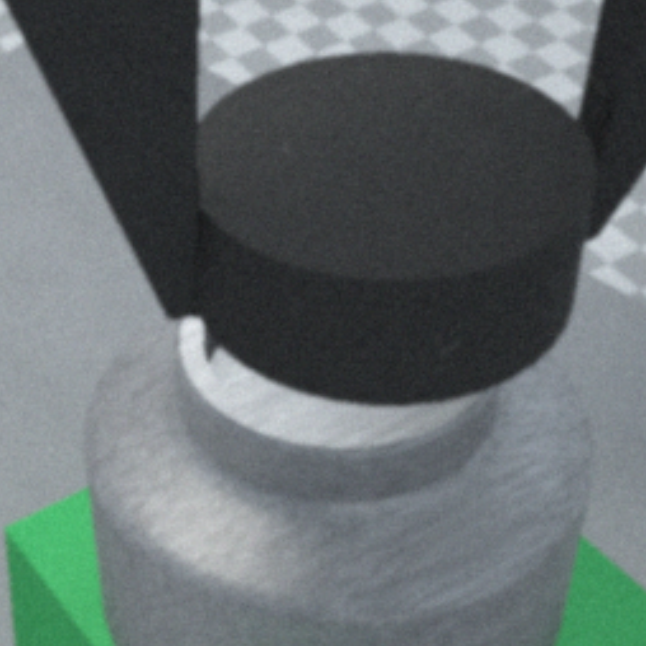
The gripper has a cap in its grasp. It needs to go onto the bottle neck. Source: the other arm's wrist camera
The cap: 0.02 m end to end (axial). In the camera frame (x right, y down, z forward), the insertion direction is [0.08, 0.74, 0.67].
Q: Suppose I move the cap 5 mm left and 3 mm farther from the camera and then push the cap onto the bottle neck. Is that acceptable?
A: Yes. It's already straight, so go ahead.
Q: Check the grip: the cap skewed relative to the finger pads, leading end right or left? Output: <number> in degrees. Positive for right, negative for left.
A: 0
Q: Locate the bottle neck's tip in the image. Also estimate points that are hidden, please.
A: (336, 336)
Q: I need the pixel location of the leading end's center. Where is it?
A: (378, 279)
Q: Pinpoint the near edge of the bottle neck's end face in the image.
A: (329, 446)
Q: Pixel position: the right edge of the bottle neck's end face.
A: (497, 344)
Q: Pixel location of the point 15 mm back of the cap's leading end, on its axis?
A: (384, 185)
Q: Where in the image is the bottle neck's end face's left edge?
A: (181, 329)
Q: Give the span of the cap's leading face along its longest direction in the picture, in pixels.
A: 382 px
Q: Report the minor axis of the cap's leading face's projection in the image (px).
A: 235 px
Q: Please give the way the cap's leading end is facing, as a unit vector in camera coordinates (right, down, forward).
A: [0.08, 0.74, 0.67]
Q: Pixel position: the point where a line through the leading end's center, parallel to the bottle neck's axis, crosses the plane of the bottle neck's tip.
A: (374, 350)
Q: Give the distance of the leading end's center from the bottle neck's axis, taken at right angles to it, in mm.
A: 6 mm
